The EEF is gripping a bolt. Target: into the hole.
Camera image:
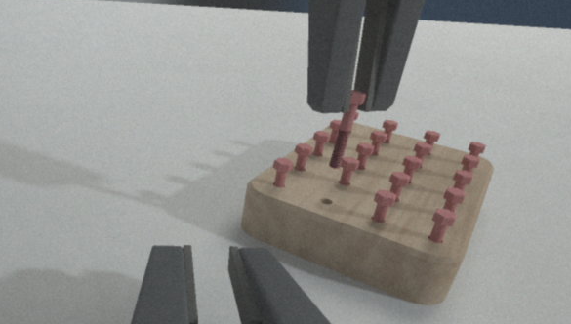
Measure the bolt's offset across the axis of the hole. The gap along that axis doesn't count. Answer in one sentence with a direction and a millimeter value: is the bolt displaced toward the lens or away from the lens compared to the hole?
It is displaced 1.2 mm toward the lens.
